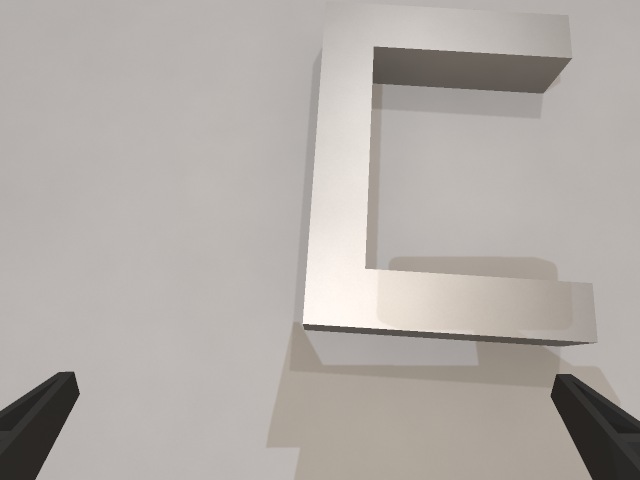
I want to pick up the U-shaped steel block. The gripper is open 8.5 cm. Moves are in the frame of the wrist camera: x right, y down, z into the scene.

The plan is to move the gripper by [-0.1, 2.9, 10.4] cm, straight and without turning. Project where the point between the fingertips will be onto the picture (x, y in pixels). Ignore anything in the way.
[316, 377]

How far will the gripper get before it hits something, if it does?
All the way

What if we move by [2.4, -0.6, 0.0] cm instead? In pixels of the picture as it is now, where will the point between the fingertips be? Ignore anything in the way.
[450, 351]

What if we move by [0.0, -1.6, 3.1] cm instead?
[317, 278]
